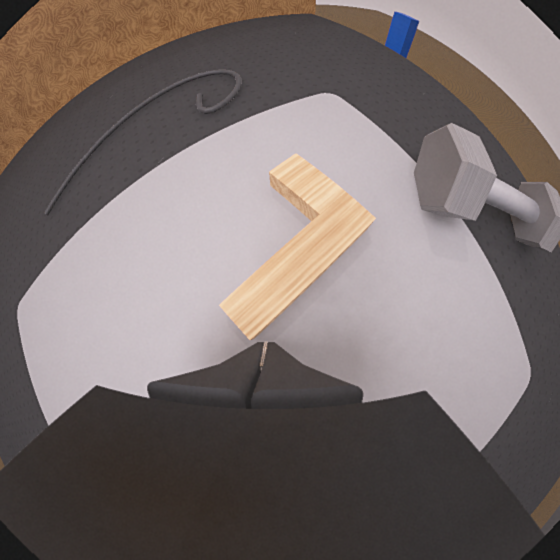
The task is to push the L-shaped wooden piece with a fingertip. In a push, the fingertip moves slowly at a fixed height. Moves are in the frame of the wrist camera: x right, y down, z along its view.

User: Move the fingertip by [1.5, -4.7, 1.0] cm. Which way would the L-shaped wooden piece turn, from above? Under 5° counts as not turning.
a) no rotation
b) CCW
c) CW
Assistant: c

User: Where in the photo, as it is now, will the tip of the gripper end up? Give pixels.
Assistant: [292, 271]
